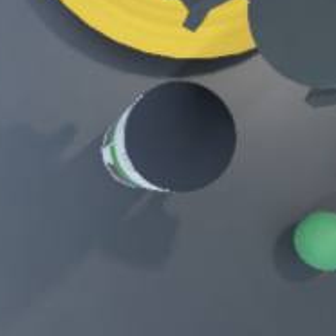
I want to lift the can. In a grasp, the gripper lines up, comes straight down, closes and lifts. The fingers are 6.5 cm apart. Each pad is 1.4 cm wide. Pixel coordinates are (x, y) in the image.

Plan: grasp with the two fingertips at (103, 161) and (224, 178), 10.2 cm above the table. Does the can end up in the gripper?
Yes.
